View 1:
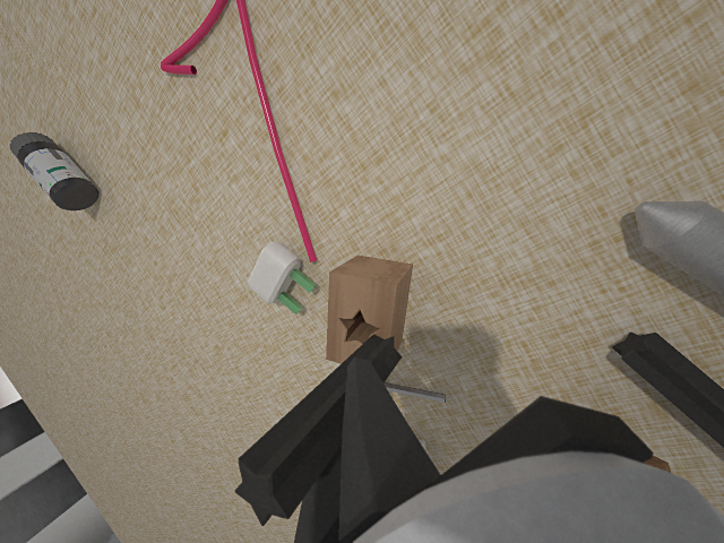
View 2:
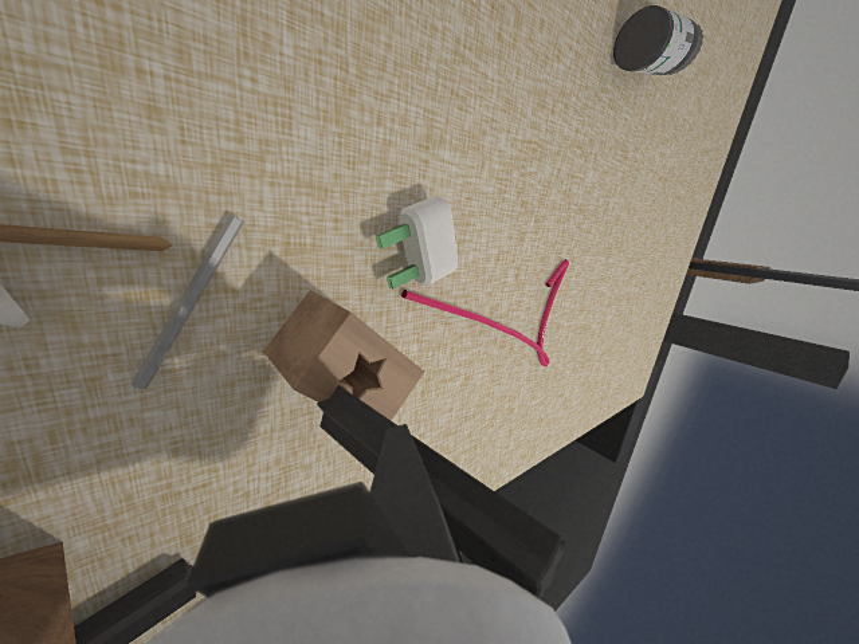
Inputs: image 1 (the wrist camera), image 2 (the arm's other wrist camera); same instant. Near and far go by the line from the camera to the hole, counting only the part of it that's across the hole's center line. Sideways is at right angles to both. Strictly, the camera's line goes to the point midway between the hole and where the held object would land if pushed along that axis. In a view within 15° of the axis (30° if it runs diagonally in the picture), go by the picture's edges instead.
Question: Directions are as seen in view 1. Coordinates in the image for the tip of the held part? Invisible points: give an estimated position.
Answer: (385, 348)

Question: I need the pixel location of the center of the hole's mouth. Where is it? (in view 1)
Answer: (357, 330)

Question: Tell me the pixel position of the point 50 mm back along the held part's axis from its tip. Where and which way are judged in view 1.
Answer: (337, 403)

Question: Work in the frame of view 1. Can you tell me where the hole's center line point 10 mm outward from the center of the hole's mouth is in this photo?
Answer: (350, 339)

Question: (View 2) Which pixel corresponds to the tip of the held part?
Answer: (333, 405)

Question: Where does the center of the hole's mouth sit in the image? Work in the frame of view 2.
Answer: (364, 377)

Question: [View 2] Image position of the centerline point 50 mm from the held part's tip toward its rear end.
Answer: (424, 475)

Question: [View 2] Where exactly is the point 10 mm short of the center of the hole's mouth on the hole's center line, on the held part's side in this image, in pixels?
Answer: (377, 387)

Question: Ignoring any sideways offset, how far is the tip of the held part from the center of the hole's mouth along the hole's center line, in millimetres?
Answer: 1 mm

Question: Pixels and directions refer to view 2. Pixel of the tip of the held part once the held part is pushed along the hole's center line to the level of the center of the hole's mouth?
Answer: (332, 404)

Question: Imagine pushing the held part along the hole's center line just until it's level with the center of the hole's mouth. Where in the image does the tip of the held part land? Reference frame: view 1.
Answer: (385, 347)

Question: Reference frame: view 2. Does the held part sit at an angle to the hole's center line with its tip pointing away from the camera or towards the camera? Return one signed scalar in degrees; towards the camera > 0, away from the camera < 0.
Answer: 5

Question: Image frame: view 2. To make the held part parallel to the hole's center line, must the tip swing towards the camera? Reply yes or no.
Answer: No

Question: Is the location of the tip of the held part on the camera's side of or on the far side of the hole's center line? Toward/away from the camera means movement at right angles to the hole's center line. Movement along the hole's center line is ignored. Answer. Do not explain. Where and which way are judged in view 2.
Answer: Camera's side

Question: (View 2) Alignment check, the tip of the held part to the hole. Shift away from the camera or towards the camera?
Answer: Away

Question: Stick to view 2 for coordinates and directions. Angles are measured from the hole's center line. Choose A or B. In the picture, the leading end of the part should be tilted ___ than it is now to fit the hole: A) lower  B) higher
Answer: B

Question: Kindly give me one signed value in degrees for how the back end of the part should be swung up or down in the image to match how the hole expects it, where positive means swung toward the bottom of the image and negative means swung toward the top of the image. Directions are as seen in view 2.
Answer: +6°

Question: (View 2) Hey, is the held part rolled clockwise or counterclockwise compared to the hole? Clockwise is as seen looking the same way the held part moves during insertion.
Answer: Clockwise

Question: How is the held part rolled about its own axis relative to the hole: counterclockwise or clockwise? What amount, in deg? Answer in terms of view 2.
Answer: Clockwise, 24°

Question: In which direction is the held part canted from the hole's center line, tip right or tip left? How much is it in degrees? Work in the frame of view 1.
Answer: Right, 7°

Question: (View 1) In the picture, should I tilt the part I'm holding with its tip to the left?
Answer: Yes
